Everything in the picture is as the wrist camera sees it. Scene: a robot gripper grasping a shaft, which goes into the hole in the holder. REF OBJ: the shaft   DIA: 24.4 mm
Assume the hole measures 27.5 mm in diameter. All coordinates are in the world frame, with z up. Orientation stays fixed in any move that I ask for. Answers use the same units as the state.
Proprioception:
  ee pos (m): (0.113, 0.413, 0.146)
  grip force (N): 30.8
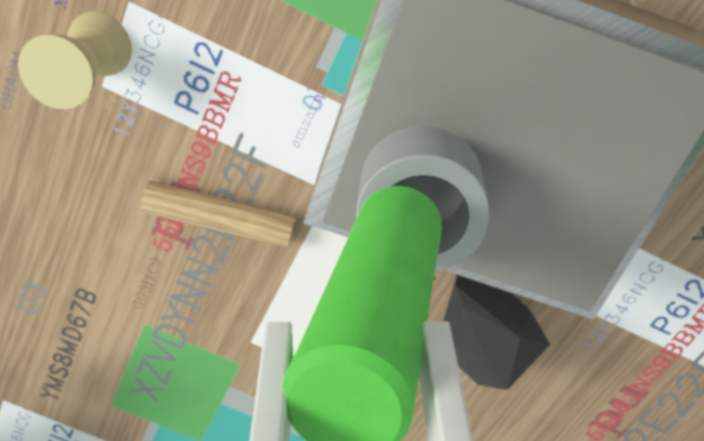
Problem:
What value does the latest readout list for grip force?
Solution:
30.8 N

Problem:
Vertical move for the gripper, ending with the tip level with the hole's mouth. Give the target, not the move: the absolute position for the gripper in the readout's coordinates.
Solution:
(0.113, 0.413, 0.142)

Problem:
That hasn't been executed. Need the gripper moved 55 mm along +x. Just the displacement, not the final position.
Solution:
(0.055, 0.000, 0.000)
